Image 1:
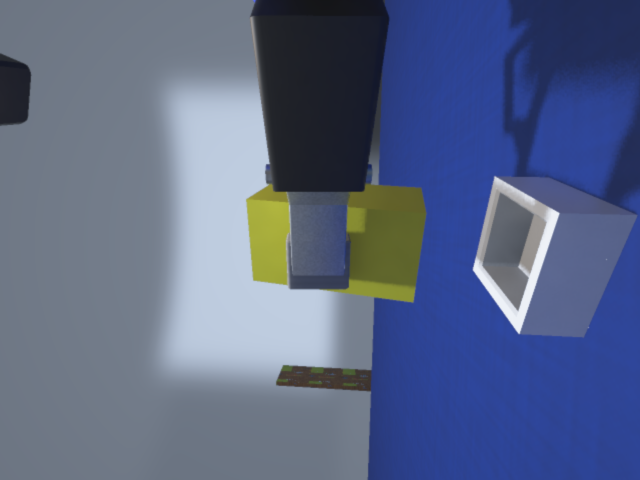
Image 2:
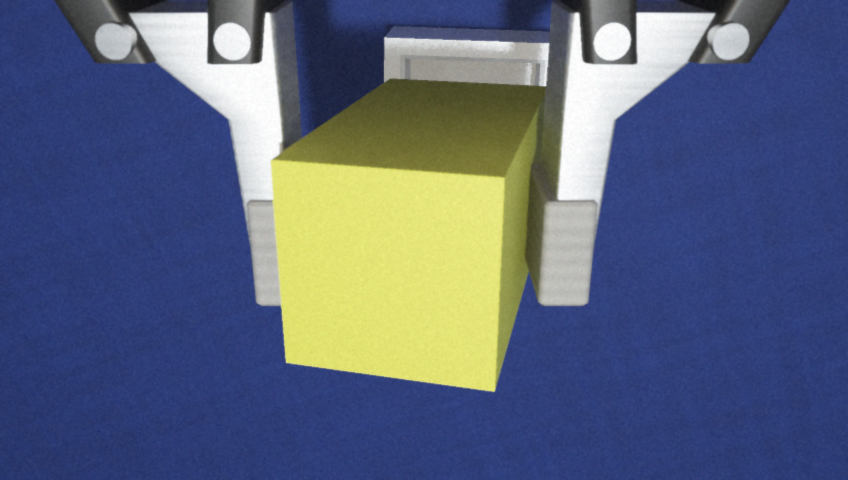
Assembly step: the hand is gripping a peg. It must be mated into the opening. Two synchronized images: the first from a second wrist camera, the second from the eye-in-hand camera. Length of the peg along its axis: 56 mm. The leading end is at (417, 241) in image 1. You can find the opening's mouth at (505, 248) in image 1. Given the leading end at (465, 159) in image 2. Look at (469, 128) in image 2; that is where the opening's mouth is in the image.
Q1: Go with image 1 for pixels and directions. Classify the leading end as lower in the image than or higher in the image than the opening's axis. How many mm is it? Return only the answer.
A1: Higher, 1 mm
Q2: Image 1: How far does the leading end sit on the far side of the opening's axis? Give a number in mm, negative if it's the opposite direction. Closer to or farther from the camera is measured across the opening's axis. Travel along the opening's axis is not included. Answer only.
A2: -1
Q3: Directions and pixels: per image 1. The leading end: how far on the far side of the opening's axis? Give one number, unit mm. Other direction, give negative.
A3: -1
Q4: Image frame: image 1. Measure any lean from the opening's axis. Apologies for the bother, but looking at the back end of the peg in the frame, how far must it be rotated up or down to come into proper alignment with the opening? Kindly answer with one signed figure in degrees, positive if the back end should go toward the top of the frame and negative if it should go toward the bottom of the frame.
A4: -4.0°
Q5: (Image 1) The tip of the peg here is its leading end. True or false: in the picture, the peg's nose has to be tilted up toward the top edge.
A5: True
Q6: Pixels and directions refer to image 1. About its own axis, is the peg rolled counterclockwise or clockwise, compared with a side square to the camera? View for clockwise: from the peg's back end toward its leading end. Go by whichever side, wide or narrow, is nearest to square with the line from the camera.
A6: Clockwise
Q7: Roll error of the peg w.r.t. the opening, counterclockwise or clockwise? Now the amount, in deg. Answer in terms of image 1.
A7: Counterclockwise, 1.3°
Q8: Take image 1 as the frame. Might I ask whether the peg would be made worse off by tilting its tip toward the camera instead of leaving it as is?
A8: Yes
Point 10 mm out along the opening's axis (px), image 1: (475, 247)
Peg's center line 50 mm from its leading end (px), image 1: (280, 228)
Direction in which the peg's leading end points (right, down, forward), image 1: [0.97, 0.10, -0.21]
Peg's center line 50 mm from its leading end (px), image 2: (396, 261)
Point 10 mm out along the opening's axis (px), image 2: (468, 140)
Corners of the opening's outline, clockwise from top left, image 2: (404, 59), (541, 64), (530, 193), (402, 187)
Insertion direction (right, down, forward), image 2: [0.08, -0.40, 0.91]
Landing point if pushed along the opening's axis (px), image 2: (469, 121)
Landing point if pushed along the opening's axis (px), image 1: (506, 244)
